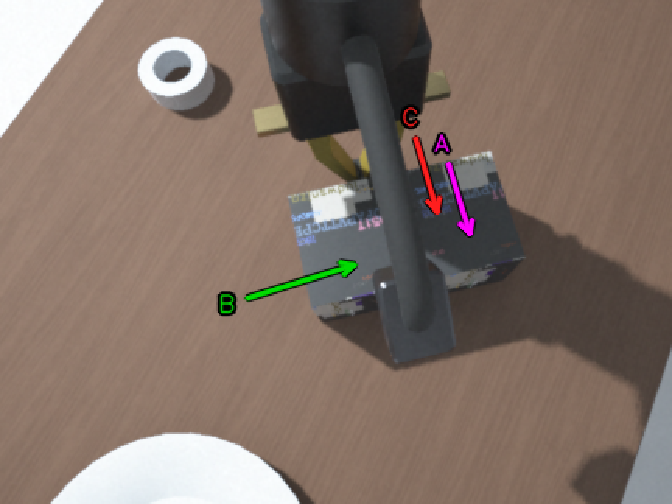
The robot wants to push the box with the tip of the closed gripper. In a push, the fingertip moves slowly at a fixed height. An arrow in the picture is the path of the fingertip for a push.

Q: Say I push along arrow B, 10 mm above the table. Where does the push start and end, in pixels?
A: From [247, 298] to [354, 265]

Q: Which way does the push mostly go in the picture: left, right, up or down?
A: right

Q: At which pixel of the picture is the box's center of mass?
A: [402, 241]

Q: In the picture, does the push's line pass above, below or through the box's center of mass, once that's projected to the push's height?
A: Through it

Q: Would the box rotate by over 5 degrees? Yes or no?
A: No
